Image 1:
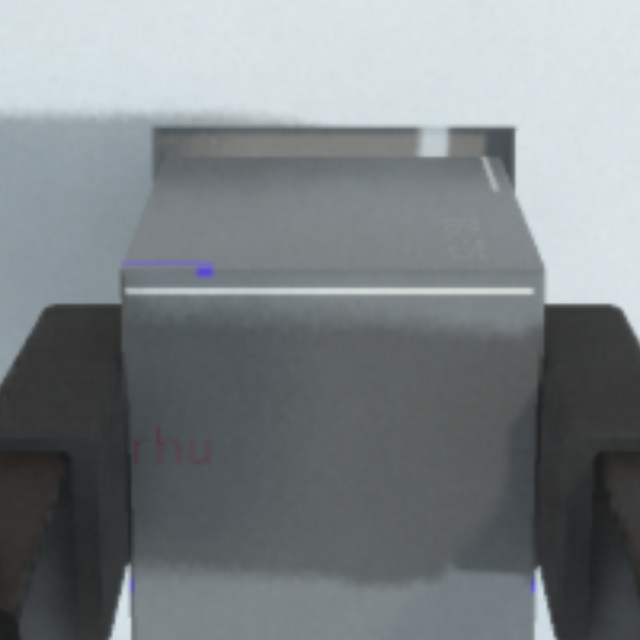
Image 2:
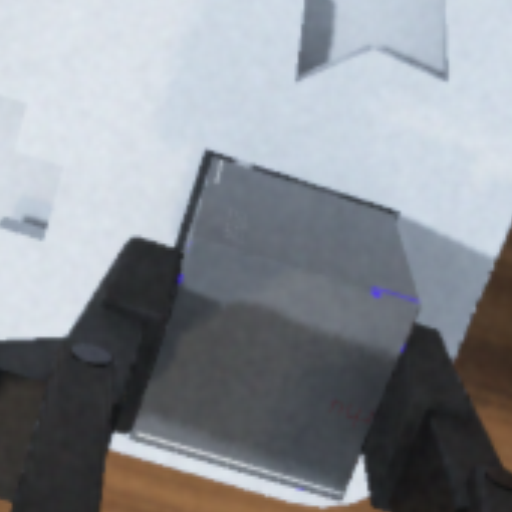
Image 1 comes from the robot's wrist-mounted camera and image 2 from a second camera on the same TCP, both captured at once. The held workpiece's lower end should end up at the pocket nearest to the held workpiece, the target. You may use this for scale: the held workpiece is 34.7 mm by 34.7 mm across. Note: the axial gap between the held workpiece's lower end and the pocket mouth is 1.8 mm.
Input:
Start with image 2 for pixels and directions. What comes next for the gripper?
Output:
Move the held workpiece 1.2 mm to the far side. Then slide it straight in.
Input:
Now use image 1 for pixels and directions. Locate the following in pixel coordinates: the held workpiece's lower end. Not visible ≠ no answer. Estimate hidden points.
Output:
[332, 316]
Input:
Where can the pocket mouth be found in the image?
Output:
[333, 300]
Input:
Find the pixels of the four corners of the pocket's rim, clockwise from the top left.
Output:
[151, 125], [516, 125], [507, 467], [160, 467]
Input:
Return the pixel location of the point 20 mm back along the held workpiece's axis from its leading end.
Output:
[332, 375]
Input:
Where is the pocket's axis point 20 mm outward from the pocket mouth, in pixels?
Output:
[333, 358]
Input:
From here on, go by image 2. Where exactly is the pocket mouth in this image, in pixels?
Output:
[271, 272]
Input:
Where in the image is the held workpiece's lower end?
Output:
[274, 269]
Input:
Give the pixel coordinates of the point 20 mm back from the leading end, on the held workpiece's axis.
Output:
[272, 310]
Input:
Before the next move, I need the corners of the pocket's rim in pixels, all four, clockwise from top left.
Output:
[205, 148], [400, 211], [333, 387], [147, 330]
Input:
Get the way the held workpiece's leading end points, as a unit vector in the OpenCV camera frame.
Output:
[0.01, -0.35, 0.94]
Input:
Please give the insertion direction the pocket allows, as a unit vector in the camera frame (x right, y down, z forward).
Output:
[0.01, -0.34, 0.94]
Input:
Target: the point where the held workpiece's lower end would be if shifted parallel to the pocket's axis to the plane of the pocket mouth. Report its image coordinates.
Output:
[274, 266]
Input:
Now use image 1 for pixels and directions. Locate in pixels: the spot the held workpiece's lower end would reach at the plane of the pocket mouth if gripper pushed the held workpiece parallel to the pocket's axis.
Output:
[332, 312]
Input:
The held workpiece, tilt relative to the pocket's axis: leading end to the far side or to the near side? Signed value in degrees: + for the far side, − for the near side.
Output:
0
